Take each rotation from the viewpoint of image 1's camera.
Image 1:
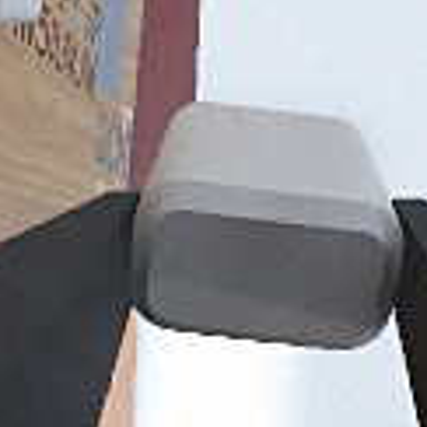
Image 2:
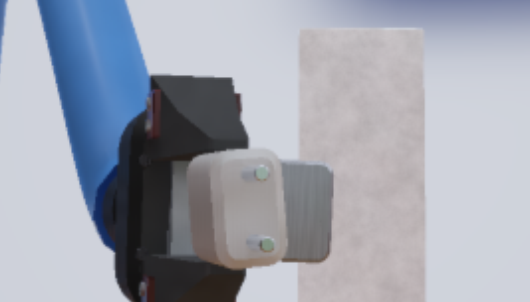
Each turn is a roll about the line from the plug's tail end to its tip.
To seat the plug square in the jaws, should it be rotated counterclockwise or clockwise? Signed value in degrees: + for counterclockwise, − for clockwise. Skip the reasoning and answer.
6
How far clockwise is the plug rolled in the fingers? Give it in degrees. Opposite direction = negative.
6
